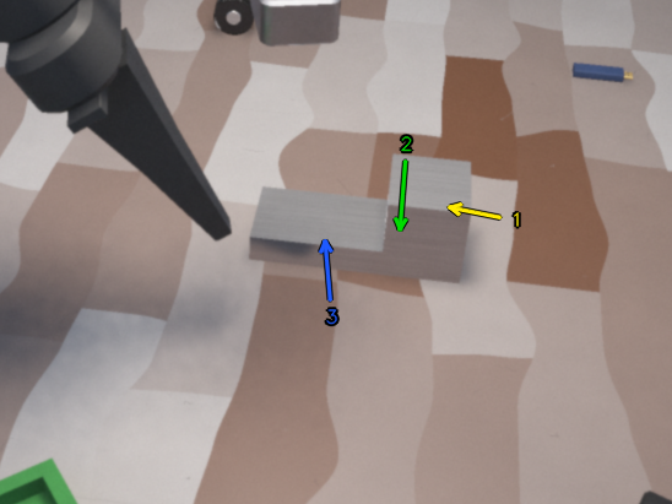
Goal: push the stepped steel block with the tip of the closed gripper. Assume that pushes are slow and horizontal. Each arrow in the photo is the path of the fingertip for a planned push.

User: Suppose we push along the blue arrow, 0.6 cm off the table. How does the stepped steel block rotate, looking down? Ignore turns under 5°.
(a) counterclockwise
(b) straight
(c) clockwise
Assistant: c
